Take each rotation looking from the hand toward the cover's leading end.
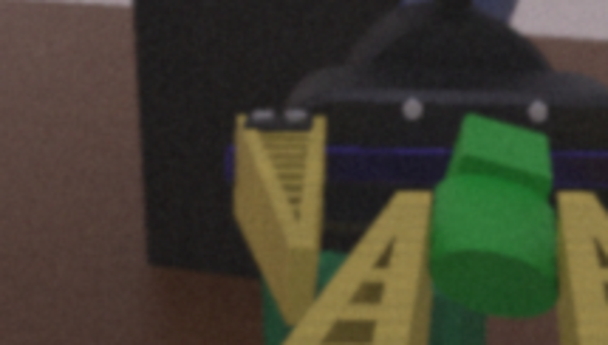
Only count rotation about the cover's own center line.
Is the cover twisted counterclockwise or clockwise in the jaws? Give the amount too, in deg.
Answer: Clockwise, 16.5°
